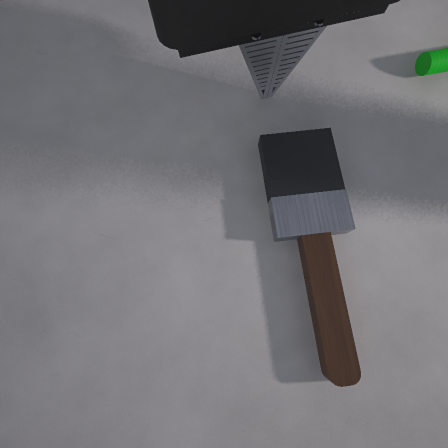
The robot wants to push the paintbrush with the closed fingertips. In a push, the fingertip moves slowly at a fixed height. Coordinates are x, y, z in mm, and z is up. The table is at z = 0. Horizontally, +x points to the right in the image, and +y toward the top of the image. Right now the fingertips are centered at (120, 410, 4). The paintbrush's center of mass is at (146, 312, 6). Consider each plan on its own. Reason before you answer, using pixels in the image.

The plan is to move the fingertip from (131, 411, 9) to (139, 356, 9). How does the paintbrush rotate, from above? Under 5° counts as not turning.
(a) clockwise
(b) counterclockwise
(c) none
Center of mass: (311, 224)
Path: (280, 88) to (297, 158)
The line of the push goes through the center of mass.
That leaves almost no lever to turn it.
Answer: c

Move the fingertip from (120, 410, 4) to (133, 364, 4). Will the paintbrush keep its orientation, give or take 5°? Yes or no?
Center of mass: (311, 224)
Path: (264, 94) to (285, 152)
Looking along the push, its line passes 1 mm left of the center of mass.
That leaves almost no lever to turn it.
Answer: Yes
